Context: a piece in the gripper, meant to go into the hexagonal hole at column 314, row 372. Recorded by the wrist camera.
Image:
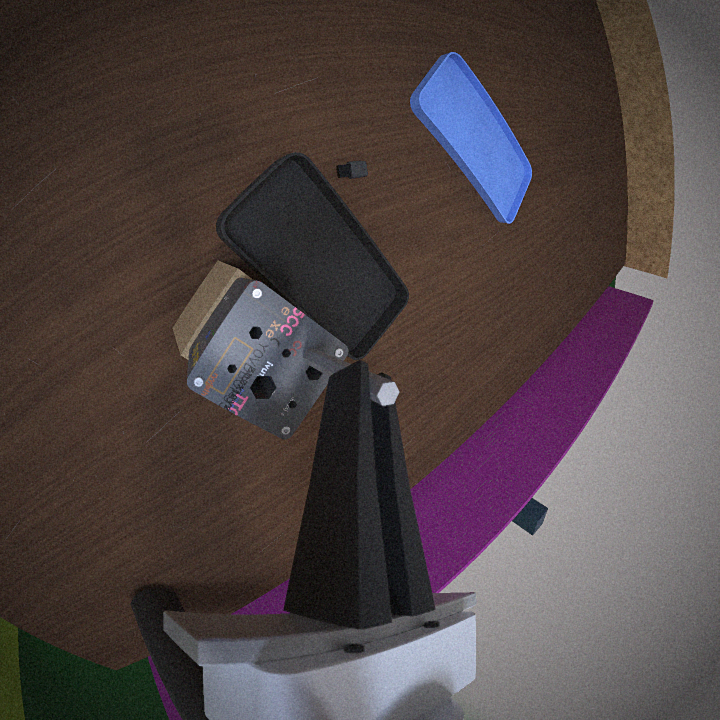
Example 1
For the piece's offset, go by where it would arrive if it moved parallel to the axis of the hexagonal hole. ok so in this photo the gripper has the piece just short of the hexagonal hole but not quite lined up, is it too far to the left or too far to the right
too far to the left
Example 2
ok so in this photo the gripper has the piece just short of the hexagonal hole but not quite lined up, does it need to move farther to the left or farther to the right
farther to the right
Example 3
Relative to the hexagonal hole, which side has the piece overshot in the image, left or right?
Left
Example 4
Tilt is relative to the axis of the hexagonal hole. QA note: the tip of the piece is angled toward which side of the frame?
Left
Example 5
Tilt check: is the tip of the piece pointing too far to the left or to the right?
left
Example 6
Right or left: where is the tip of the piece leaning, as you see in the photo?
left
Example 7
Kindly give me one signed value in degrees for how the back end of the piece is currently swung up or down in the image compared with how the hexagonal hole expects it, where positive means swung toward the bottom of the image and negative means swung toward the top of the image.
-4°
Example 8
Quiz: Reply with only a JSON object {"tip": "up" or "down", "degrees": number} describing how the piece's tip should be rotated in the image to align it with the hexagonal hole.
{"tip": "up", "degrees": 4}
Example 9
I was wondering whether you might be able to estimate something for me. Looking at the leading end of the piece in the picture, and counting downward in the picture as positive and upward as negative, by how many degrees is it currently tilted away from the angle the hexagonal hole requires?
+4°
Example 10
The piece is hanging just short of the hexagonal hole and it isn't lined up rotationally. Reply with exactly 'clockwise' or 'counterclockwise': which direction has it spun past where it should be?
counterclockwise
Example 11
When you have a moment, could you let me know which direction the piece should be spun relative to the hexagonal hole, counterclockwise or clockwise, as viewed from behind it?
Clockwise
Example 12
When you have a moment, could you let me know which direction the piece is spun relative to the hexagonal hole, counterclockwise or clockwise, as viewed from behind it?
Counterclockwise
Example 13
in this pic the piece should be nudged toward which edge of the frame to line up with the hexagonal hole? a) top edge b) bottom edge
b
